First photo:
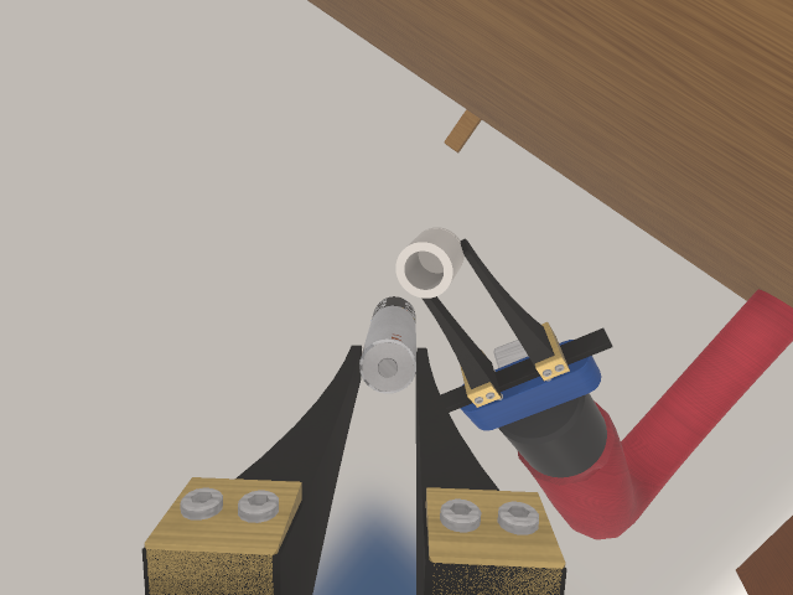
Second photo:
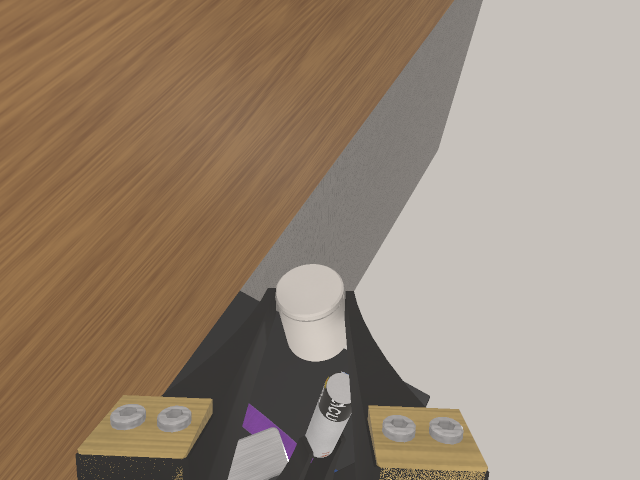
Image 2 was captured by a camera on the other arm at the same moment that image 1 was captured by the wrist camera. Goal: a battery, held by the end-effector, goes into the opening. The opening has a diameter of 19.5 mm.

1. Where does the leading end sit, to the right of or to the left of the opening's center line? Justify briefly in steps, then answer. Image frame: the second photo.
Leading end at (343, 388), opening at (318, 334)
Gap along the axis ≈ 36.1 mm
Pushed straight in, it lands at (336, 346)
Its miss has a component of 15.9 px to the right
Scale that way ≈ 2.24 px/mm
Offset = 15.9 / 2.24 = 7.1 mm
=> Right
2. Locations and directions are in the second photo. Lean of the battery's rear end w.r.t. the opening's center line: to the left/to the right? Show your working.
Leading end at (343, 388)
50 mm back along its center line: (324, 431)
If it were straight, that would be at (350, 432)
The difference has a component of 25.2 px to the left
At about 1.76 px/mm, that's 25.2 / 1.76 = 14.3 mm
Its rear end leans asin(14.3 / 50) = 17° that way, so its leading end points to the right
=> Left
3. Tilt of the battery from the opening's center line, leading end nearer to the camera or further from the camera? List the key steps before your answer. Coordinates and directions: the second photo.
Leading end at (343, 388)
50 mm back along its center line: (324, 431)
If it were straight, that would be at (350, 432)
The difference has a component of 4.4 px further from the camera
At about 1.74 px/mm, that's 4.4 / 1.74 = 2.5 mm
Its rear end leans asin(2.5 / 50) = 3° that way, so its leading end points nearer to the camera
=> Nearer
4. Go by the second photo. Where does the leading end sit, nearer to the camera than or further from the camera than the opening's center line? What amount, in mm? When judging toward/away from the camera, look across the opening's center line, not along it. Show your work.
The second photo: leading end at (343, 388), opening at (318, 334)
The first photo: leading end at (394, 317), opening at (423, 270)
Let g be the gap along the axis, d the offset away from the second photo's camera, and s the offset to the right in the second photo
s ≈ 7.1 mm
In the second photo it looks 28.0 mm out along the axis: 0.58 g - 0.81 d + 0.02 s = 28.0
In the first photo it looks 2.9 mm across the axis (right is positive): -0.83 d - 0.56 s = 2.9
Solving: g = 36.5 mm, d = -8.3 mm
=> Nearer, 8.3 mm
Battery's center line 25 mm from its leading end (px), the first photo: (392, 332)
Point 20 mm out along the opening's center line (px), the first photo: (413, 283)
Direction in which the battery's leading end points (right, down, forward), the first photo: [0.03, -0.21, 0.98]
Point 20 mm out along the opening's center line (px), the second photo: (322, 358)
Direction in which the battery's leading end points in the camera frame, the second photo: [0.18, -0.71, -0.68]
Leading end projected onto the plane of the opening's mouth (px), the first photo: (415, 289)
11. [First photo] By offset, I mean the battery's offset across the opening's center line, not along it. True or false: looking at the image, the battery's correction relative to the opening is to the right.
True
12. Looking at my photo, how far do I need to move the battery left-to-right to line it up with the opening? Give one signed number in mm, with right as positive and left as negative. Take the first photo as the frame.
+3.9 mm
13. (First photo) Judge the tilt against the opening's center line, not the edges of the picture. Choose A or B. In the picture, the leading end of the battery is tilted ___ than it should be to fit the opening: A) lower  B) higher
A
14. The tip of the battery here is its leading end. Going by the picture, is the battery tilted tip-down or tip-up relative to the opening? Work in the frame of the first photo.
tip-down
